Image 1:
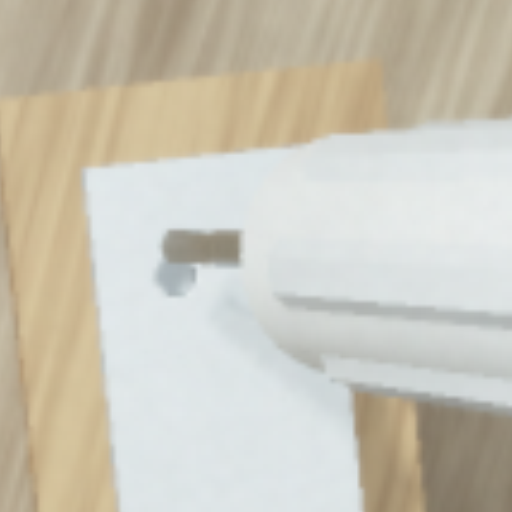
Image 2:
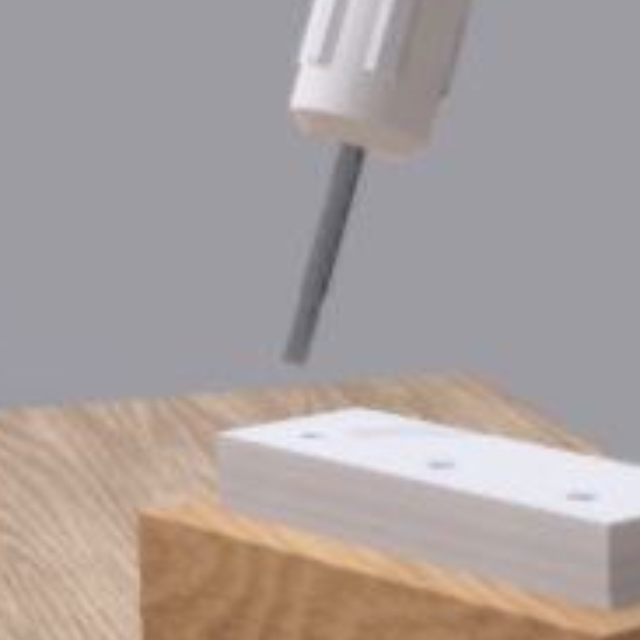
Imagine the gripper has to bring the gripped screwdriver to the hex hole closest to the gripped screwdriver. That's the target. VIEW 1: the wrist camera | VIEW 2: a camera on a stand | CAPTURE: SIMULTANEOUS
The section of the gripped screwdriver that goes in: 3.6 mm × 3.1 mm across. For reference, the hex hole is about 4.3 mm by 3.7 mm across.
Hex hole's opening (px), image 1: (177,277)
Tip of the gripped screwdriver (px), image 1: (175,246)
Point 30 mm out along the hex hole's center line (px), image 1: (204,295)
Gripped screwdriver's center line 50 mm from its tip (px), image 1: (442,259)
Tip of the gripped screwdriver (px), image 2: (293,364)
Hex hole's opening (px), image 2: (314,435)
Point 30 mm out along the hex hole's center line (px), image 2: (308,224)
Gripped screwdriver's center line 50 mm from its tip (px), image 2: (387,26)
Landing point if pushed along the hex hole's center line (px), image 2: (295,432)
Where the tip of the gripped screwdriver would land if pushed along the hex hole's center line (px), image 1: (167,242)

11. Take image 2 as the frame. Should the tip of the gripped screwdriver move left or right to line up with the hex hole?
Right

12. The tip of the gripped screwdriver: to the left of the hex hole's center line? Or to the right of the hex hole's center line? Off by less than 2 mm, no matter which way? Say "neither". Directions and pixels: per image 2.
Left

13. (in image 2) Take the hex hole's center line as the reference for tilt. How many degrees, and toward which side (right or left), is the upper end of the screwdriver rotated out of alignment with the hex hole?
17° to the right

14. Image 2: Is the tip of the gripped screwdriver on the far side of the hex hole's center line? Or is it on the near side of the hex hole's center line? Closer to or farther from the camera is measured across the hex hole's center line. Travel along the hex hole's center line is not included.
Far side

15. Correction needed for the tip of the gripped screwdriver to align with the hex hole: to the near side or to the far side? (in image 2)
Near side

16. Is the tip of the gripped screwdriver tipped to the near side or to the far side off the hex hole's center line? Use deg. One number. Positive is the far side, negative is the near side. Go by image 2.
-11

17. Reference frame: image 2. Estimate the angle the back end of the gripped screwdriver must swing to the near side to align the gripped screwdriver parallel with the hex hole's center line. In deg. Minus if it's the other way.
11

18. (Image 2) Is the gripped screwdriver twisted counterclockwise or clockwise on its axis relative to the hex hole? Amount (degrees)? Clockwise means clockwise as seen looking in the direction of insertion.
Hard to tell from this view: probably between 29 degrees clockwise and 3 degrees counterclockwise. A closer look or another angle would help.
